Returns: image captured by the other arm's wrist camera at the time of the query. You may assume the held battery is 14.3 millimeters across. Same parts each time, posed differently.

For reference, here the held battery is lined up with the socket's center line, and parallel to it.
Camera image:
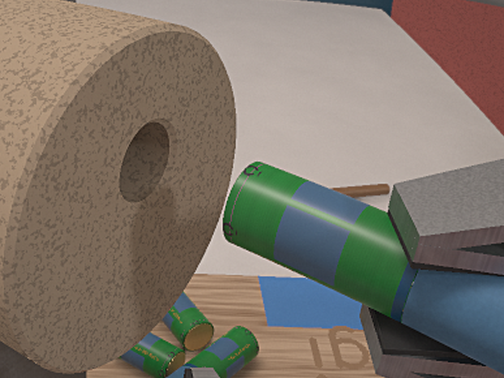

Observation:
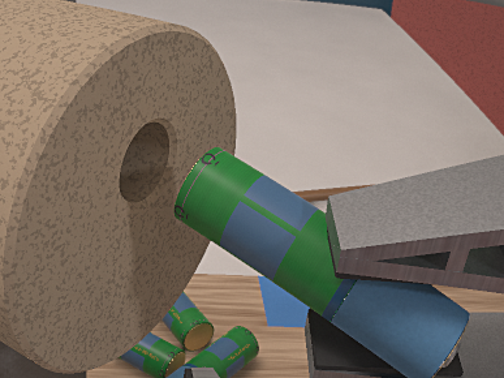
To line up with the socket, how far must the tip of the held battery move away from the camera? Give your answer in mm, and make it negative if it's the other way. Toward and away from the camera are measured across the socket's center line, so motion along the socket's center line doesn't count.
-0.1
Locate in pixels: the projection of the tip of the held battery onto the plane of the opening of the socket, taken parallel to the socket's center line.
[150, 164]

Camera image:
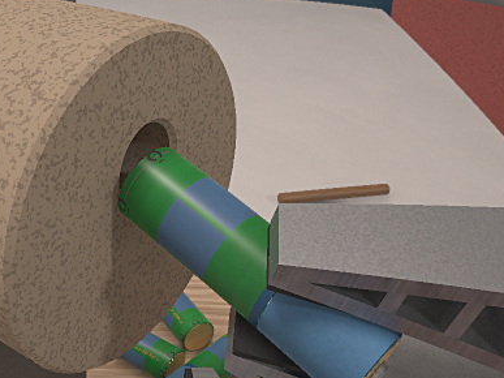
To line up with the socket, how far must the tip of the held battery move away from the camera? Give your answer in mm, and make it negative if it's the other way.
2.3
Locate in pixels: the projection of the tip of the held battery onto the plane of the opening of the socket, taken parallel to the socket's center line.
[137, 177]
